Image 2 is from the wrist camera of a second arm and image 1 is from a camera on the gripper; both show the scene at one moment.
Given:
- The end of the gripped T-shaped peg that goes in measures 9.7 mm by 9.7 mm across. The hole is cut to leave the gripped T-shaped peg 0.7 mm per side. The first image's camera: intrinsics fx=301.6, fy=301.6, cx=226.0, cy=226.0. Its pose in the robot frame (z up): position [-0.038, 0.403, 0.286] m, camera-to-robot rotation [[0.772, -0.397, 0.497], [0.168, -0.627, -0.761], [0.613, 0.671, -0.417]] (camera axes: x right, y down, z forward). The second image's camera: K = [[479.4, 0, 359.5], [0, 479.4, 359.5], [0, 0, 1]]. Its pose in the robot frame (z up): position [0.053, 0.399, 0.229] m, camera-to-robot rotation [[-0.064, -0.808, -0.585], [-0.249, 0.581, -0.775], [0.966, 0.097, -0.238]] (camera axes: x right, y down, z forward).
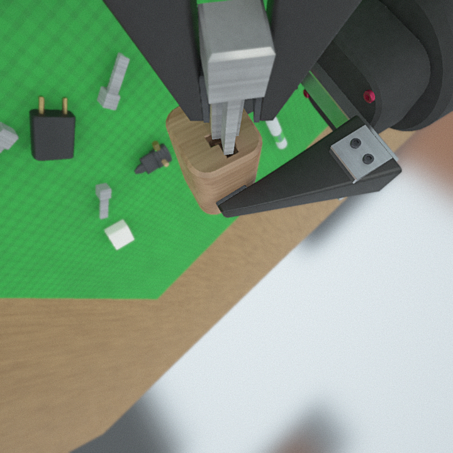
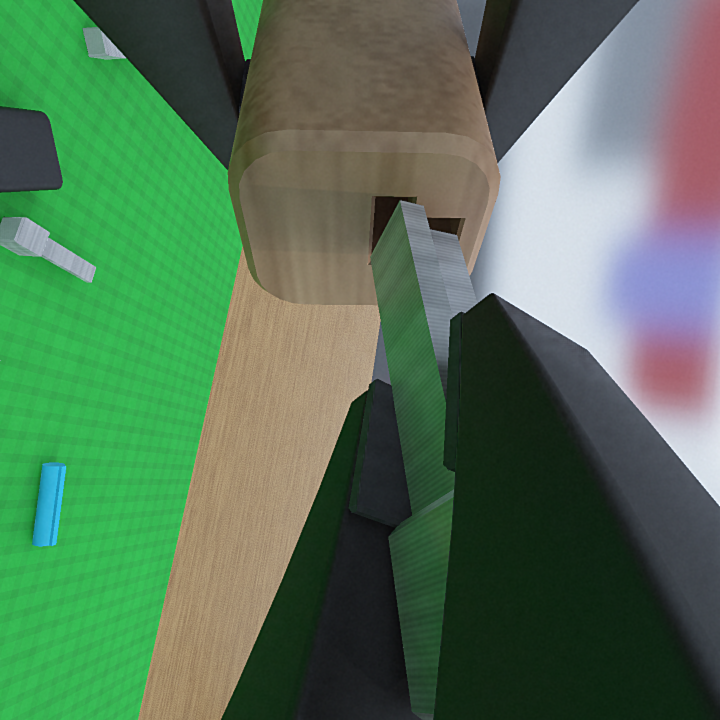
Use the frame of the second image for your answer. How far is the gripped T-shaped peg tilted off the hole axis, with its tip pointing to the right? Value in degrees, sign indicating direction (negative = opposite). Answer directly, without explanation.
-6
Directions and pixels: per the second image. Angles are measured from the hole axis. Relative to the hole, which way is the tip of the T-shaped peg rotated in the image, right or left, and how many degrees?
Left, 6 degrees
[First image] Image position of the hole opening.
(225, 142)
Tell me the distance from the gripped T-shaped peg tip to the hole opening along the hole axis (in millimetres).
0.7
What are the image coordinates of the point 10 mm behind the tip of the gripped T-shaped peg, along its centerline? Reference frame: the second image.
(432, 297)
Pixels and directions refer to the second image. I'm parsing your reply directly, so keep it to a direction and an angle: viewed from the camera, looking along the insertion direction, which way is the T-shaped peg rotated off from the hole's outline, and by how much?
clockwise 19°
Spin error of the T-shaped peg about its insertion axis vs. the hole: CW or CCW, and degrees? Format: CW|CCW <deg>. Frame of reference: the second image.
CW 19
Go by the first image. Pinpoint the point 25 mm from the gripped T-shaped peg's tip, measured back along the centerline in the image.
(229, 100)
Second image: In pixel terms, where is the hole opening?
(415, 233)
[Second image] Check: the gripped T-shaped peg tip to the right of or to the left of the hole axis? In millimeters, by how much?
0.3 mm right
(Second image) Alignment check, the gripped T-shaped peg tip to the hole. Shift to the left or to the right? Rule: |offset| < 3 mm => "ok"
ok
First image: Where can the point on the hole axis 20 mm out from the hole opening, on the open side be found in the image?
(224, 106)
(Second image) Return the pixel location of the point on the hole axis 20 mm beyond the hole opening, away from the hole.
(428, 365)
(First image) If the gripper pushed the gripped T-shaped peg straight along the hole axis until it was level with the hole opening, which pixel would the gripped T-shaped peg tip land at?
(226, 142)
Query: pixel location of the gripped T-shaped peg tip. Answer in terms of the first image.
(226, 141)
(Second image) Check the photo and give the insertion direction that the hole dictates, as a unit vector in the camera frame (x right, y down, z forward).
[-0.01, -0.85, 0.52]
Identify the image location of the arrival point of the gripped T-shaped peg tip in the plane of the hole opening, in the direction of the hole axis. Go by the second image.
(417, 233)
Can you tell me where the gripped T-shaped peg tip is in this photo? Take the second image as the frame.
(418, 237)
